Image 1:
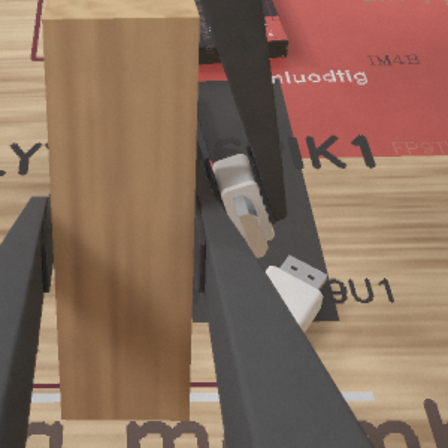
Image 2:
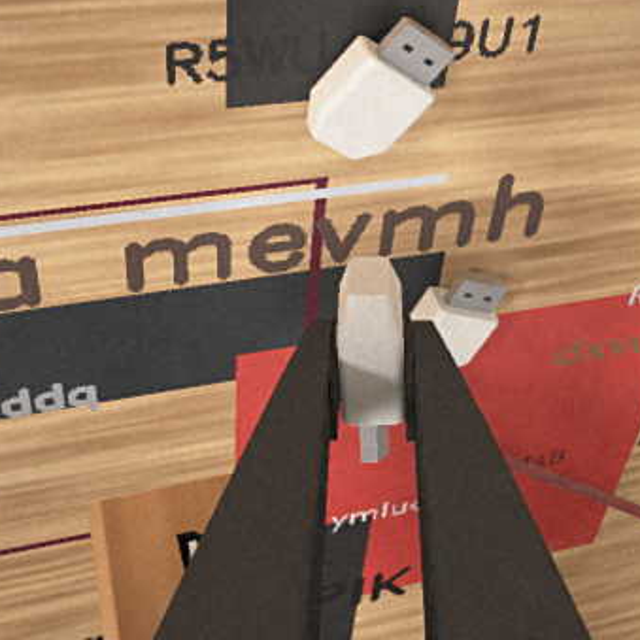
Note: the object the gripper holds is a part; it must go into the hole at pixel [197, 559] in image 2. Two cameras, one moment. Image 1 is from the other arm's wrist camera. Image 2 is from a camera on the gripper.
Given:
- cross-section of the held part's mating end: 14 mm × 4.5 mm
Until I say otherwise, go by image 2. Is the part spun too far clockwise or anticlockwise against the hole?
clockwise
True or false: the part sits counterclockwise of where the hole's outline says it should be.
False.
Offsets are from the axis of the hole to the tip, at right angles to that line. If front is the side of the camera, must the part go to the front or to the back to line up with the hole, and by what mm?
To the front, 6.5 mm.
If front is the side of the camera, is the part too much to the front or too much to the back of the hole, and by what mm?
Too much to the back, 6.5 mm.
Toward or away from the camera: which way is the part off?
Away from the camera
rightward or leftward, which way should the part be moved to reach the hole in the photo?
leftward
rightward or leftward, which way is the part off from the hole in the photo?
rightward
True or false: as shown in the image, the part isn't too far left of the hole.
True
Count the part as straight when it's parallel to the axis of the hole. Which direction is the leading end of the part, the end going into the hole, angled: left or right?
right
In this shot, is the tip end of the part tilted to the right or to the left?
It's tilted to the right.
